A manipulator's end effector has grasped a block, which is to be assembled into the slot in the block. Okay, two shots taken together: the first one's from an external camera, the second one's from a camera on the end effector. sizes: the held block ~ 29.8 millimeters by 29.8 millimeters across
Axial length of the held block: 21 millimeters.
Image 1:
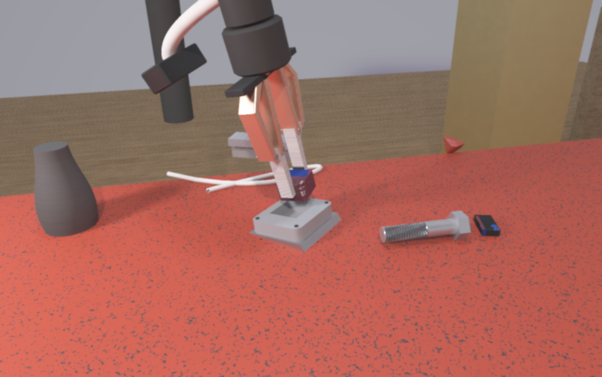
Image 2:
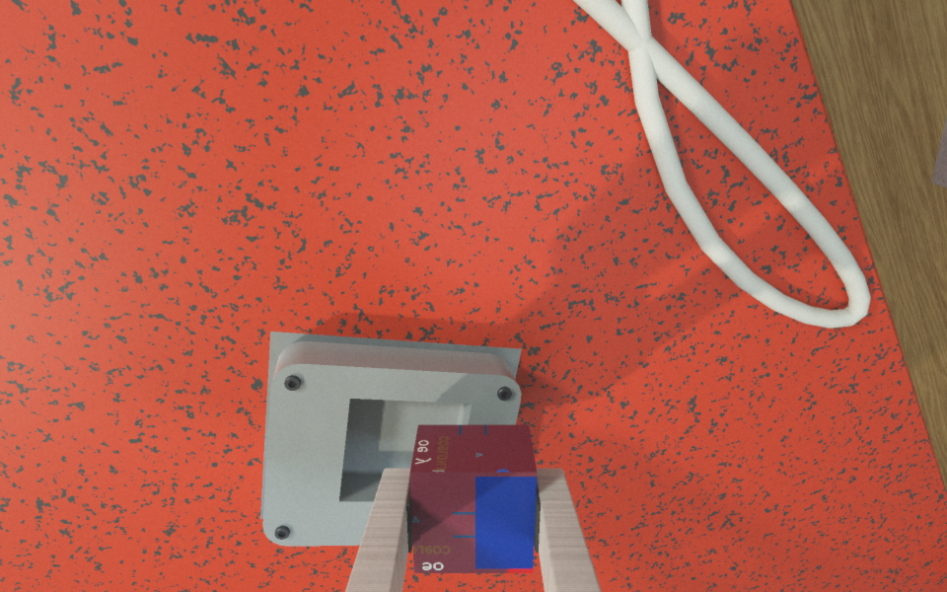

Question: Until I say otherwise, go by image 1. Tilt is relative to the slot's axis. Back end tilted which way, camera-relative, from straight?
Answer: Toward the camera.
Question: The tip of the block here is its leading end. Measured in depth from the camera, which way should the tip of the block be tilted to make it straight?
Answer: Toward the camera
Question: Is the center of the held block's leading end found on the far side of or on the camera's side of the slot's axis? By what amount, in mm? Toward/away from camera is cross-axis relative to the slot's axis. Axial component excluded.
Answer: 15.4 mm to the far side
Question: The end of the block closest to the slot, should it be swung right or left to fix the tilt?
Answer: It should be swung left.
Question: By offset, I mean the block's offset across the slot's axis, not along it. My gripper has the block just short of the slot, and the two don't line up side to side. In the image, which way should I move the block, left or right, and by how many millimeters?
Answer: Left, 9.5 mm
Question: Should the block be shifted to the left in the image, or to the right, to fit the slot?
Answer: It should be shifted to the left.
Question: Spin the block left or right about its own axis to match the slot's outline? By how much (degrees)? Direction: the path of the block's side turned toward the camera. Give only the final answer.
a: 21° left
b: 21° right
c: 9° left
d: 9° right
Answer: c
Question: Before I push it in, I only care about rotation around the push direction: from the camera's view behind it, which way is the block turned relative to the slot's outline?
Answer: Counterclockwise
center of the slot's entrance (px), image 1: (291, 209)
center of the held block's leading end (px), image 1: (298, 193)
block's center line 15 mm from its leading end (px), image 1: (295, 181)
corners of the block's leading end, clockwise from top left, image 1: (291, 185), (316, 186), (306, 201), (280, 200)
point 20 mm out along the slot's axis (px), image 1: (289, 191)
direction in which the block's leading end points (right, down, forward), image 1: [0.22, 0.84, 0.50]
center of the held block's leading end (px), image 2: (473, 471)
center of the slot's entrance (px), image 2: (404, 453)
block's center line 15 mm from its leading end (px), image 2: (473, 507)
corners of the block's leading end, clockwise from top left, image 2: (418, 424), (528, 424), (525, 516), (421, 516)
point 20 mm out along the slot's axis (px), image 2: (411, 499)
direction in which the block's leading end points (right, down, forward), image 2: [0.00, -0.32, 0.95]
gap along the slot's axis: 10.5 mm
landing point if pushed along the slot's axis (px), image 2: (466, 449)
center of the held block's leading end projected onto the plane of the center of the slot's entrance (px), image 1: (299, 202)
